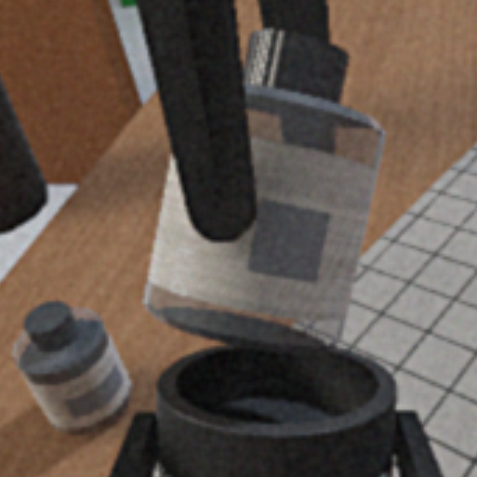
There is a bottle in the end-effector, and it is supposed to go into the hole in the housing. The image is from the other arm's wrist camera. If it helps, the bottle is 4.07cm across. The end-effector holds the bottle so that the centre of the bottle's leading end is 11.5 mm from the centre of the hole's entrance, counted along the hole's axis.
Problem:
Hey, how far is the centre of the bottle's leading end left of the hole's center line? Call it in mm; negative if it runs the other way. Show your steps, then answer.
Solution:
Leading end at (241, 328), hole at (277, 378)
Gap along the axis ≈ 11.5 mm
Pushed straight in, it lands at (241, 381)
Its miss has a component of 35.9 px left
Scale that way ≈ 4.79 px/mm
Offset = 35.9 / 4.79 = 7.5 mm
=> 7.5
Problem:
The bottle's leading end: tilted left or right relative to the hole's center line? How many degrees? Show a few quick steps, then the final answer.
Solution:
Leading end at (241, 328)
50 mm back along its center line: (292, 85)
If it were straight, that would be at (242, 75)
The difference has a component of 50.0 px right
At about 5.17 px/mm, that's 50.0 / 5.17 = 9.7 mm
Its back end leans asin(9.7 / 50) = 11° that way, so its leading end points left
=> left, 11°
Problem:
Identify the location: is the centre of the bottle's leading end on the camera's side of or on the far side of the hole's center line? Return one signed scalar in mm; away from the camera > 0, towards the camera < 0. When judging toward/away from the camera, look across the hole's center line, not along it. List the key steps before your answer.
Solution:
Leading end at (241, 328), hole at (277, 378)
Gap along the axis ≈ 11.5 mm
Pushed straight in, it lands at (241, 381)
Its miss has a component of 2.7 px towards the camera
Scale that way ≈ 1.86 px/mm
Offset = 2.7 / 1.86 = 1.5 mm
=> -1.5
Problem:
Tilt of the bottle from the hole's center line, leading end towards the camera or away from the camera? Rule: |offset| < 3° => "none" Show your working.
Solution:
If it were straight, the bottle would be seen about 72° from end-on
It's seen about 80° from end-on
Its back end leans 80 - 72 = 8° away from the camera, so its leading end points towards the camera
=> towards
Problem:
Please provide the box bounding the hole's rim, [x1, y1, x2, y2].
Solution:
[175, 344, 378, 424]
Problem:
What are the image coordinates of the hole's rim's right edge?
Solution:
(377, 378)
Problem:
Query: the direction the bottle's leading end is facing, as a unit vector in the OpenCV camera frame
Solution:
[-0.21, 0.98, 0.07]
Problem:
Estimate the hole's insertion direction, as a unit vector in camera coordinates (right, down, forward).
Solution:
[-0.02, 0.97, 0.23]
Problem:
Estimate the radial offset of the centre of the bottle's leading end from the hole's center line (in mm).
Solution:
7.6 mm
